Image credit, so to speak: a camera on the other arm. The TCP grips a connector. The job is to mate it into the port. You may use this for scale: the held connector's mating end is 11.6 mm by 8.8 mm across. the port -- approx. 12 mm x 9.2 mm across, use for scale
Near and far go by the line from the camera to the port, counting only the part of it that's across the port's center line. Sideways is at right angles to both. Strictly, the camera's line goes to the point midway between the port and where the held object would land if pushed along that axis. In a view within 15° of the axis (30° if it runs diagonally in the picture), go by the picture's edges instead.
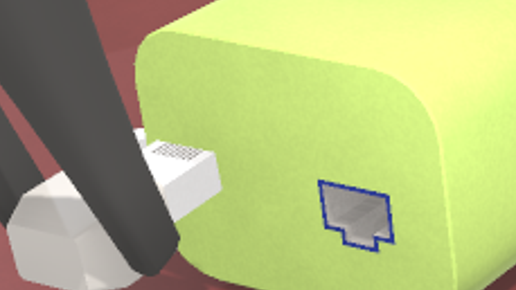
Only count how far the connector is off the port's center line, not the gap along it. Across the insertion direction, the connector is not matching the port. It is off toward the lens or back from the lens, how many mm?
Back from the lens, 20 mm.
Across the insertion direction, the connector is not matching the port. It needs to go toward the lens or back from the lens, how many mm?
Toward the lens, 20 mm.
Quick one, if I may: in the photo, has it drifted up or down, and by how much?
Up, 20 mm
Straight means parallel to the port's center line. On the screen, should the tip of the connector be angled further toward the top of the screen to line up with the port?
No
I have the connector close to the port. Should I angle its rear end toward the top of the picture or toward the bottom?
Top
